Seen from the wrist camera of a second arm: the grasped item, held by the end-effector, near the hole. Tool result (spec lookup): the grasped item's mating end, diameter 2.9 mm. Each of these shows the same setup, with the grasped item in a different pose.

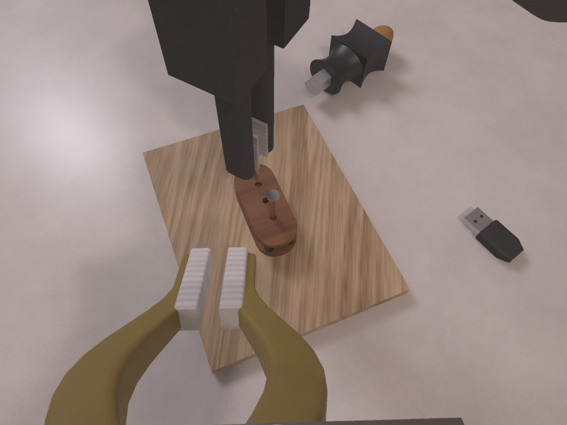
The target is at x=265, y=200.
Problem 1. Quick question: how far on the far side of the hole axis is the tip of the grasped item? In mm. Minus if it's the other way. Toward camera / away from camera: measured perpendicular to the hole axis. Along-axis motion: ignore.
1.8
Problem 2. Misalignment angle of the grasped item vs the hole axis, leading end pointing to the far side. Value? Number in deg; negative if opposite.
7
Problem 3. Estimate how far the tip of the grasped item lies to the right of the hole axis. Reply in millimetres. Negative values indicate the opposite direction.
-4.0
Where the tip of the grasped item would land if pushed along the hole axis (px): x=258, y=198
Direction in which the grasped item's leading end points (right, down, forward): [0.04, 0.38, 0.93]

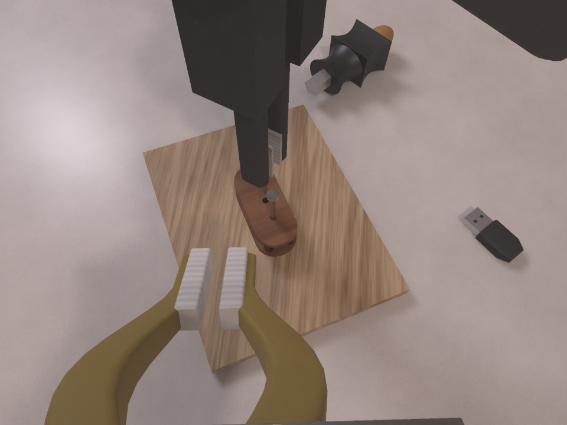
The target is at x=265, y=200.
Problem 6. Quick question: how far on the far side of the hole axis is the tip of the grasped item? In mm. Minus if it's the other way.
-0.1
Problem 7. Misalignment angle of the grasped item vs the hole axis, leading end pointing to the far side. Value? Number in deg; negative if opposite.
0
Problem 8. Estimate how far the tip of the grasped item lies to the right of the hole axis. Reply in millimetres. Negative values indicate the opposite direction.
-0.1
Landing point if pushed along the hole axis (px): x=265, y=200
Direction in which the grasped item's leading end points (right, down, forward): [-0.02, 0.49, 0.87]

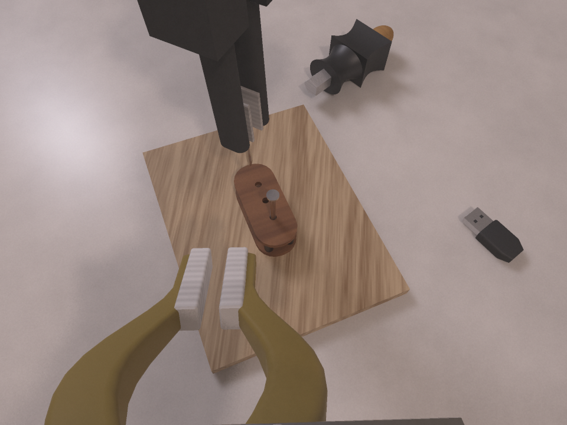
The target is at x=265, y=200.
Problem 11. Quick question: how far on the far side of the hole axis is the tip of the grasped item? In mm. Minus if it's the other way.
6.1
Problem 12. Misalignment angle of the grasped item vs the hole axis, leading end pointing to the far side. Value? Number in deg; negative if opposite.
-1
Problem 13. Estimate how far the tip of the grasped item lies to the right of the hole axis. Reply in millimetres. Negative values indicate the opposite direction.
-6.6
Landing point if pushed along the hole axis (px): x=252, y=191
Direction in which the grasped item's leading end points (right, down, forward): [0.03, 0.50, 0.86]

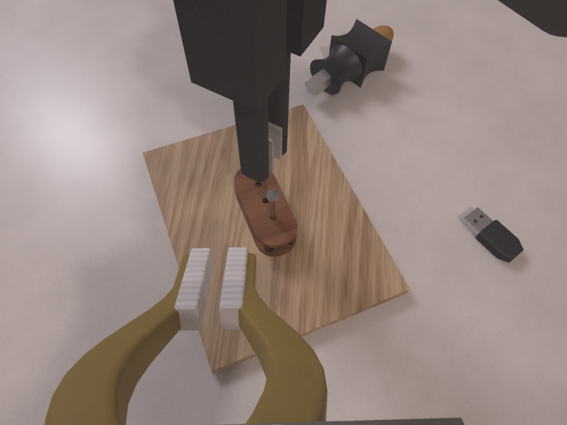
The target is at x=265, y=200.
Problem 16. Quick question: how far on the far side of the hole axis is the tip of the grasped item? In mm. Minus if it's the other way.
0.2
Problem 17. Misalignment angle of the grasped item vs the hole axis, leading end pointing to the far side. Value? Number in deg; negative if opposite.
0
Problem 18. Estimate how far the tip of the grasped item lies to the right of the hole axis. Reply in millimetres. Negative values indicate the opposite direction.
0.0
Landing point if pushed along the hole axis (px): x=265, y=200
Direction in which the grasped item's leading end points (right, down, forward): [-0.02, 0.49, 0.87]

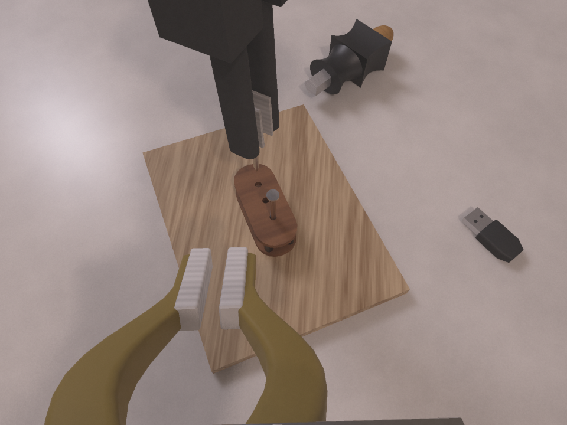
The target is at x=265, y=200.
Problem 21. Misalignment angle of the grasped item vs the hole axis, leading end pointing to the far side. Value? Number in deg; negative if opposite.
0
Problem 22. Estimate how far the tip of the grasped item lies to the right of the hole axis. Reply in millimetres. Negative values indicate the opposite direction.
-3.7
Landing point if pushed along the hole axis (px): x=258, y=200
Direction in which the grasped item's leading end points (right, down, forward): [-0.02, 0.49, 0.87]

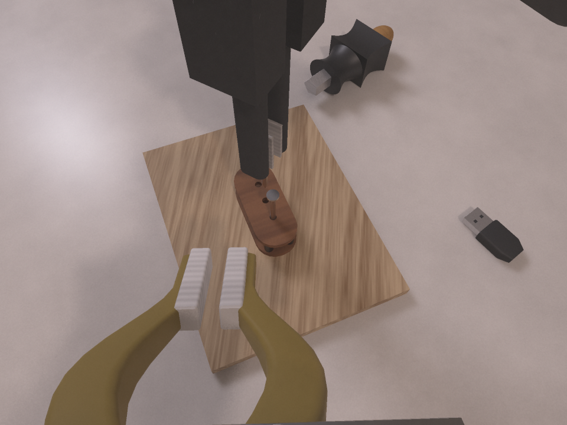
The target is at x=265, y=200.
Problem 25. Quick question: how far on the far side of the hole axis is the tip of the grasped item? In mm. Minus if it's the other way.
0.0
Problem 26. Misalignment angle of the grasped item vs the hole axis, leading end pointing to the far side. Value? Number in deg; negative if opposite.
0
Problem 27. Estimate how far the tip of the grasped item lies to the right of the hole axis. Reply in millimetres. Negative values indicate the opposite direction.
0.0
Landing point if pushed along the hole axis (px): x=265, y=200
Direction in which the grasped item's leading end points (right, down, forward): [-0.02, 0.49, 0.87]

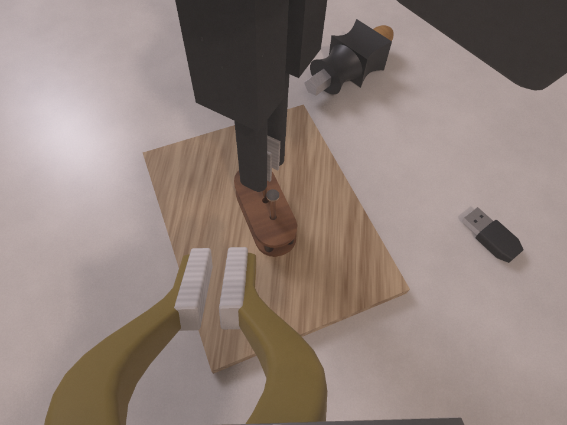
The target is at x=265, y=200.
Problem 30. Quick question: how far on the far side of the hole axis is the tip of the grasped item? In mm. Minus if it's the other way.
1.2
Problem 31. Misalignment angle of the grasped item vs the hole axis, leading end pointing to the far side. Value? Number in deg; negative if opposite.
-1
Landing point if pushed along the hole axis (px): x=265, y=198
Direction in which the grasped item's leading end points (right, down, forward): [0.02, 0.50, 0.86]

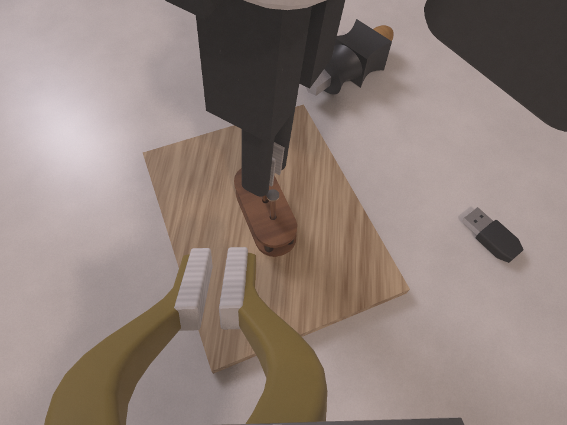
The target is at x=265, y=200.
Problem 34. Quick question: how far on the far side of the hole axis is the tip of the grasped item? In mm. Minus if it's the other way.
-1.0
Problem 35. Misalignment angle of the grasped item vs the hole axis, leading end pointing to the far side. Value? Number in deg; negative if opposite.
0
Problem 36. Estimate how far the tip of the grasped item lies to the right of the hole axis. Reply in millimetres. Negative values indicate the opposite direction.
-0.3
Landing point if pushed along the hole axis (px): x=264, y=201
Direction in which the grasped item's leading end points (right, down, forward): [-0.02, 0.49, 0.87]
